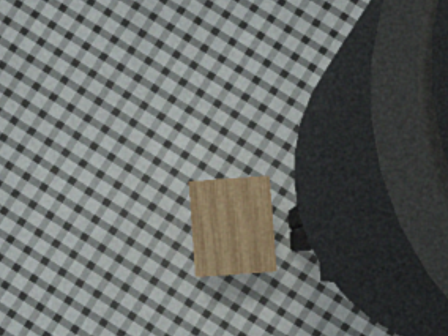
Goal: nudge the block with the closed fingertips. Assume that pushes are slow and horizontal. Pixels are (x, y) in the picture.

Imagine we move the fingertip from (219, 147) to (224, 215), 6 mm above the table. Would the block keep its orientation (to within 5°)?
Yes
